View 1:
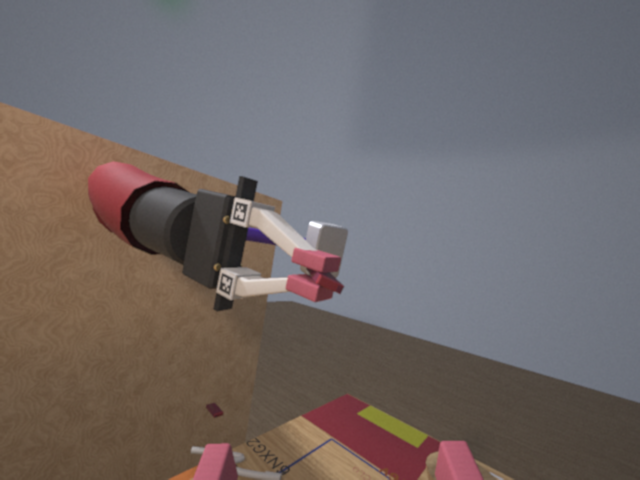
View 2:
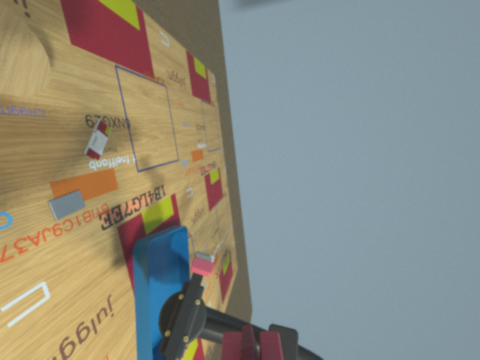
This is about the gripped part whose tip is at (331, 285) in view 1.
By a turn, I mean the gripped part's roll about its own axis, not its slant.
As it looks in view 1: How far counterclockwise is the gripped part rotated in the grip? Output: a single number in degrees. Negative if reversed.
-14.8
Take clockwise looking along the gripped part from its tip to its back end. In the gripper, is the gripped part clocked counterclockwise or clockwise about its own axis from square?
Clockwise
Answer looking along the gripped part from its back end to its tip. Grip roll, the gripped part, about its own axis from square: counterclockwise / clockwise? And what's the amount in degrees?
Counterclockwise, 14.8°
